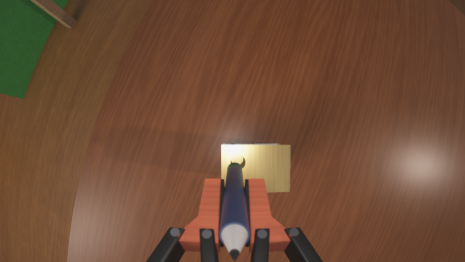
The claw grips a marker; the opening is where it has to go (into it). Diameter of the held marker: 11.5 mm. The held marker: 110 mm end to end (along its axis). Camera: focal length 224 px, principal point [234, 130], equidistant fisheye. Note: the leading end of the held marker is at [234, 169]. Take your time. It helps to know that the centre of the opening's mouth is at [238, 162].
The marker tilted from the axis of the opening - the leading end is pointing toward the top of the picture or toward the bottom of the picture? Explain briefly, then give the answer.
Leading end at [234, 169]
50 mm back along its center line: [234, 192]
If it were straight, that would be at [235, 179]
The difference has a component of 13.6 px toward the bottom of the picture
At about 1.75 px/mm, that's 13.6 / 1.75 = 7.8 mm
Its tail end leans asin(7.8 / 50) = 9° that way, so its leading end points toward the top of the picture
Final answer: Up

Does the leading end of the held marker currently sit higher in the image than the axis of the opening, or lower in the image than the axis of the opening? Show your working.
Leading end at [234, 169], opening at [238, 162]
Gap along the axis ≈ 11.9 mm
Pushed straight in, it lands at [234, 167]
Its miss has a component of 5.2 px toward the bottom of the picture
Scale that way ≈ 1.2 px/mm
Offset = 5.2 / 1.2 = 4.3 mm
Final answer: Lower

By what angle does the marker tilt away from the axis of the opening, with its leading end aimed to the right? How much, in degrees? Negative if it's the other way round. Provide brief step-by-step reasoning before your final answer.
Leading end at [234, 169]
50 mm back along its center line: [234, 192]
If it were straight, that would be at [235, 179]
The difference has a component of 0.8 px to the left
At about 1.8 px/mm, that's 0.8 / 1.8 = 0.4 mm
Its tail end leans asin(0.4 / 50) = 0° that way
Final answer: 0
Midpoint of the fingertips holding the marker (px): [234, 186]
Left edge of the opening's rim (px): [230, 162]
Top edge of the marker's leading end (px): [234, 163]
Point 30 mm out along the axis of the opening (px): [239, 165]
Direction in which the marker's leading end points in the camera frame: [0.00, -0.10, 1.00]
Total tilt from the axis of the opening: 9°
